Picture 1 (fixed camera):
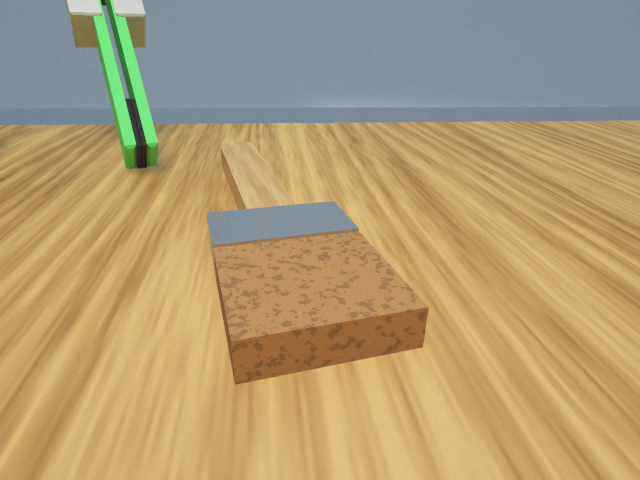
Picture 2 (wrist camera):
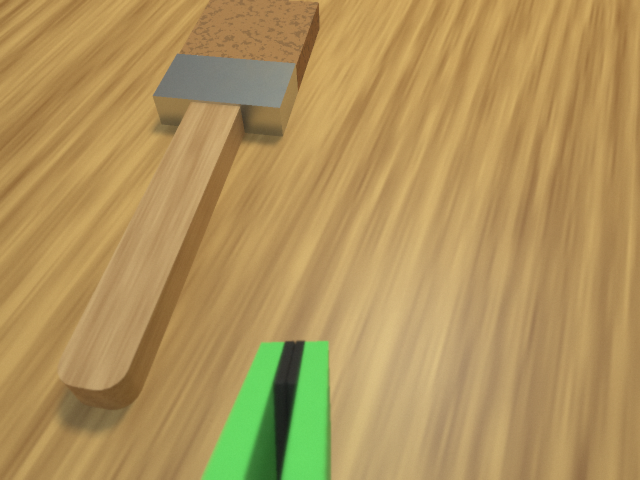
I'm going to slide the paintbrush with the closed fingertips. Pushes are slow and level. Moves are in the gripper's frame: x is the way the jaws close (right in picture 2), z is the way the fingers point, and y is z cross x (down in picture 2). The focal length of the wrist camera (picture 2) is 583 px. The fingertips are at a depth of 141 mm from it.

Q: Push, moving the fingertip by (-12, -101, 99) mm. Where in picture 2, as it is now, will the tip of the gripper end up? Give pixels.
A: (272, 50)

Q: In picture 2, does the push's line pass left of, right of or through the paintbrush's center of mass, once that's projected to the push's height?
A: Right of it

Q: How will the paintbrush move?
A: It slides, and turns counterclockwise by about 20° (seen from above).
